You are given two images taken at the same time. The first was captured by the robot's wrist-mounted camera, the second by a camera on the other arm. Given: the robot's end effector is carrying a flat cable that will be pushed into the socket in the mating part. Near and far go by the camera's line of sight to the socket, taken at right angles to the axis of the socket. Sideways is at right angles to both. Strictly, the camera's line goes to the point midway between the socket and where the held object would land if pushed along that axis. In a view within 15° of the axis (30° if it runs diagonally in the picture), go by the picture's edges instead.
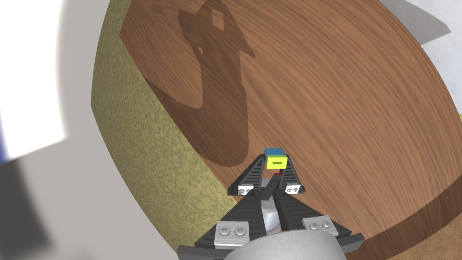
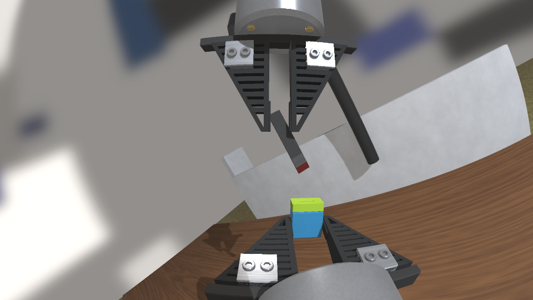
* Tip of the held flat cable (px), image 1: x=279, y=173
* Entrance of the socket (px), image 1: x=277, y=163
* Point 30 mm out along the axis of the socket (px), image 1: x=284, y=179
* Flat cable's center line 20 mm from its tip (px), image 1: x=271, y=185
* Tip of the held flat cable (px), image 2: x=304, y=170
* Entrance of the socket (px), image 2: x=306, y=200
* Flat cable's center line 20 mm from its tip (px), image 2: x=289, y=141
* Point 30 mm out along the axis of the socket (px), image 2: x=308, y=153
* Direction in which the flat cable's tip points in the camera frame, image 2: [0.47, 0.88, 0.09]
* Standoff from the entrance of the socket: 19.7 mm
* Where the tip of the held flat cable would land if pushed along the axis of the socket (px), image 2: x=303, y=201
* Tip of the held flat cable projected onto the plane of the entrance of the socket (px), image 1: x=274, y=163

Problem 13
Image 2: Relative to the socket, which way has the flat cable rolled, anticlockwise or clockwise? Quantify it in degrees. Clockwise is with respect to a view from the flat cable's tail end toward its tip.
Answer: Unclear from this view: somewhere between 0° and 32° anticlockwise. A closer look or another angle would help.

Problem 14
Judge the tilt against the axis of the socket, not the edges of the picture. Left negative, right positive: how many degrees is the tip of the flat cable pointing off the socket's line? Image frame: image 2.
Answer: 27°

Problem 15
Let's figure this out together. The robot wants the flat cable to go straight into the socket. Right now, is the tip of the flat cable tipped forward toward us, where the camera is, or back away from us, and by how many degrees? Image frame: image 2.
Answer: Back away from us, 7 degrees.

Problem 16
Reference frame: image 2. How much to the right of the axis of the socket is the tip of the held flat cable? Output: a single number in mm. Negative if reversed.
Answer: -2.4

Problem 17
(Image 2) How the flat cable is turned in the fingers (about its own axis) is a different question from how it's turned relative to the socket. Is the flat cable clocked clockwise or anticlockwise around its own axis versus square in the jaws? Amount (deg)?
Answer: Can't tell exactly from this view: probably between 11° anticlockwise and 43° anticlockwise. A closer look or another angle would help.
